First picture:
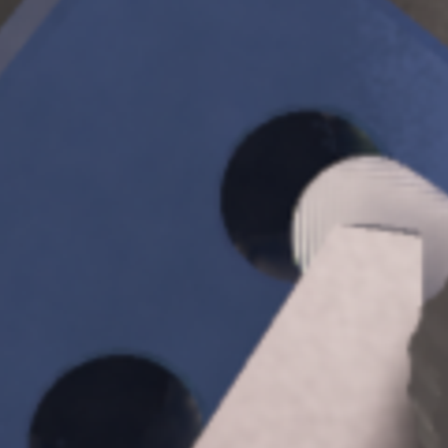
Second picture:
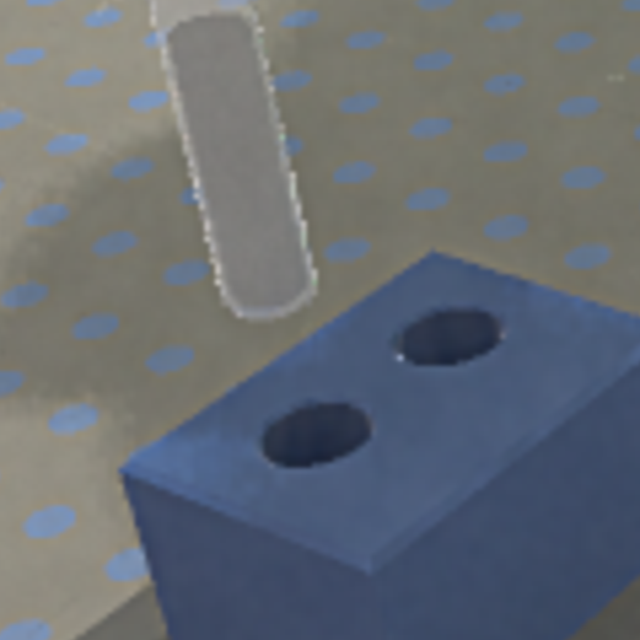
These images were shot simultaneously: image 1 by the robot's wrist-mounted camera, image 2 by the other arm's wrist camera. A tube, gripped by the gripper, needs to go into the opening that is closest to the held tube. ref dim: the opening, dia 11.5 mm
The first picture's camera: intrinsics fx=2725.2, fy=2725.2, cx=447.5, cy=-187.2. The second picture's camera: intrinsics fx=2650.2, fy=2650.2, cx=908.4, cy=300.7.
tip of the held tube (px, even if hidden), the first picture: [364, 230]
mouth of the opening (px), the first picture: [307, 197]
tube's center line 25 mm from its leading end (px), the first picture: [442, 301]
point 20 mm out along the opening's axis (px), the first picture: [358, 240]
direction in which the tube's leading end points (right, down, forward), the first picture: [-0.19, 0.00, 0.98]
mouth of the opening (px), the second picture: [315, 431]
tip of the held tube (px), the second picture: [271, 298]
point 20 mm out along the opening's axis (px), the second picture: [273, 264]
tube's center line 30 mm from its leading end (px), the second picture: [206, 22]
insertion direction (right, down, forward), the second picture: [0.08, 0.84, 0.53]
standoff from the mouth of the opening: 16.3 mm
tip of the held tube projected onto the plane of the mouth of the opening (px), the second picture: [305, 432]
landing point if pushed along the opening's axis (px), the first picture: [322, 196]
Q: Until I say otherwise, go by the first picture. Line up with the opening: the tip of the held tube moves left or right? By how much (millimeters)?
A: left, 1.0 mm
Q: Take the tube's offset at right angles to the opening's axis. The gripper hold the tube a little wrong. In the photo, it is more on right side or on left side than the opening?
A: Right side
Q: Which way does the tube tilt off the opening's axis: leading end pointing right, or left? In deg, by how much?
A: right, 1°
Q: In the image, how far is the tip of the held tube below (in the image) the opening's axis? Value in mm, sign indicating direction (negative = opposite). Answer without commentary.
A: -0.1
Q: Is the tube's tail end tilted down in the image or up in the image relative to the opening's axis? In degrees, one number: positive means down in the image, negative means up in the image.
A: 1
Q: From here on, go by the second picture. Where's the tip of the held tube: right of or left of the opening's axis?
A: left
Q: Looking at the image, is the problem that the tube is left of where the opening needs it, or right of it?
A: It's left of it.
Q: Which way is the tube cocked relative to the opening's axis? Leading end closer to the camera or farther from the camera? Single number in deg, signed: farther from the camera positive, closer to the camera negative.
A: 0
